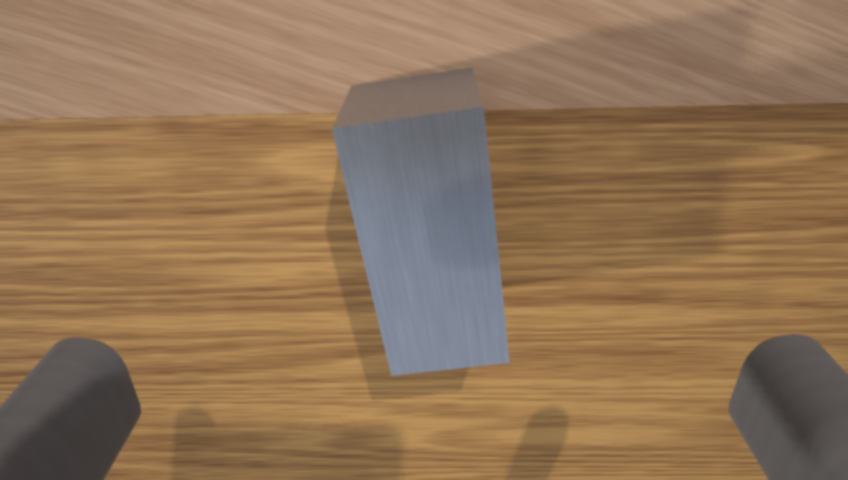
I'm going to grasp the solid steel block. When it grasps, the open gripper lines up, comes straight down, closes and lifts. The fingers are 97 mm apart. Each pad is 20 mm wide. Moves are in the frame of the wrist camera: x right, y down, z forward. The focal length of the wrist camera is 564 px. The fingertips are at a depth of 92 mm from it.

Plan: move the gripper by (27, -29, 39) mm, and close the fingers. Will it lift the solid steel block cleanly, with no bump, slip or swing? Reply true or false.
true

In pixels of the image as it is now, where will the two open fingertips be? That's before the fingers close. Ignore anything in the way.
(339, 213) and (756, 210)

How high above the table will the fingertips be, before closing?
12 mm

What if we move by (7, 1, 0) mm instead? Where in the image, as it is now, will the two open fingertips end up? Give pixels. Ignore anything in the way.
(180, 381) and (773, 379)

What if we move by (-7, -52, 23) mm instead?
(158, 98) and (634, 93)

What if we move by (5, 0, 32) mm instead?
(233, 342) and (673, 340)
